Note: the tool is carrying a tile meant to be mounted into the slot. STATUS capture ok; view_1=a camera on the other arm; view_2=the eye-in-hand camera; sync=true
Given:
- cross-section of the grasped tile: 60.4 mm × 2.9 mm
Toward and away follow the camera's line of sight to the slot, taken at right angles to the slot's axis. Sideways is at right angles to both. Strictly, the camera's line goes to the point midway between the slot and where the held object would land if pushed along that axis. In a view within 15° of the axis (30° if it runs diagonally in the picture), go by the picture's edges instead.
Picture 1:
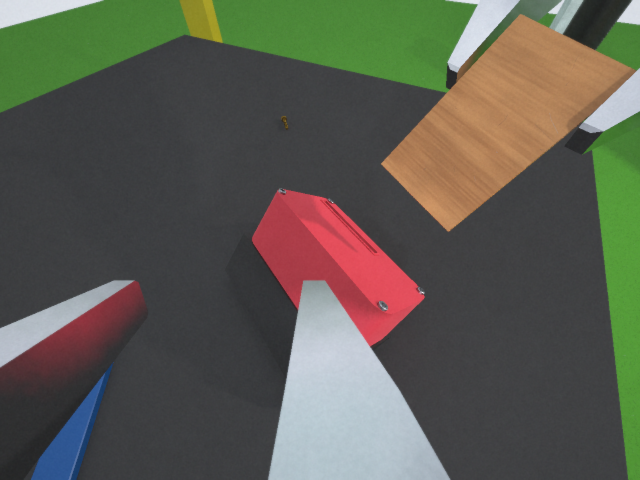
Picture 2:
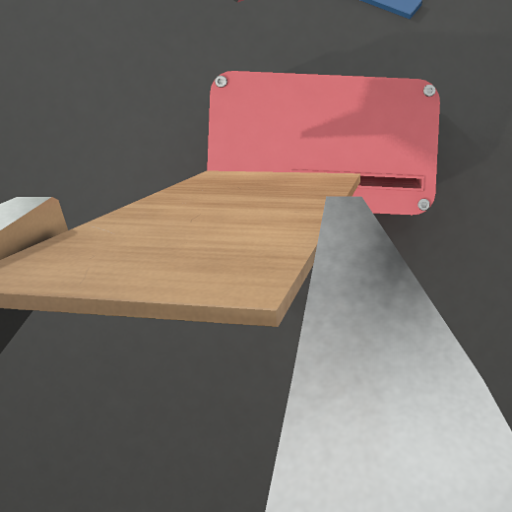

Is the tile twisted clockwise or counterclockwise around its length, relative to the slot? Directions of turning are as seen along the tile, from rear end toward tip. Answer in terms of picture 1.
Counterclockwise

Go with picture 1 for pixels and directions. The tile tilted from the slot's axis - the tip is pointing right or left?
Left

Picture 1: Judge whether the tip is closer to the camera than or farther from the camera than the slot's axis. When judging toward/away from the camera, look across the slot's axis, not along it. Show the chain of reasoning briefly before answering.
Tip at (412, 195), slot at (348, 224)
Gap along the axis ≈ 45.6 mm
Pushed straight in, it lands at (368, 250)
Its miss has a component of 8.5 px closer to the camera
Scale that way ≈ 0.46 px/mm
Offset = 8.5 / 0.46 = 18.5 mm
Answer: Closer

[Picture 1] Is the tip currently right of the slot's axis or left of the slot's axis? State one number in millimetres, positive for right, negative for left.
+22.5

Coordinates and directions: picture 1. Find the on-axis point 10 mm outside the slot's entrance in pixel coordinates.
(356, 214)

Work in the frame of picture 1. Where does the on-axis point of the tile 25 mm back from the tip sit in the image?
(445, 164)

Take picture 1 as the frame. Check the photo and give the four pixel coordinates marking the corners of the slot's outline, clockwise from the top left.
(322, 200), (326, 200), (377, 252), (374, 252)

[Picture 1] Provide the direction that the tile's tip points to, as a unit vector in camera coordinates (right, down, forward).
[-0.63, 0.66, 0.40]

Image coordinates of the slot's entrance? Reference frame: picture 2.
(357, 180)

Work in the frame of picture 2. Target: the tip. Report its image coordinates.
(281, 175)

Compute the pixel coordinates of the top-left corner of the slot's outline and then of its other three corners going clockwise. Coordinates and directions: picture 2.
(293, 172), (422, 178), (421, 188), (292, 182)

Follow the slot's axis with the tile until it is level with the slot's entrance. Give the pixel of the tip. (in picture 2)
(299, 163)
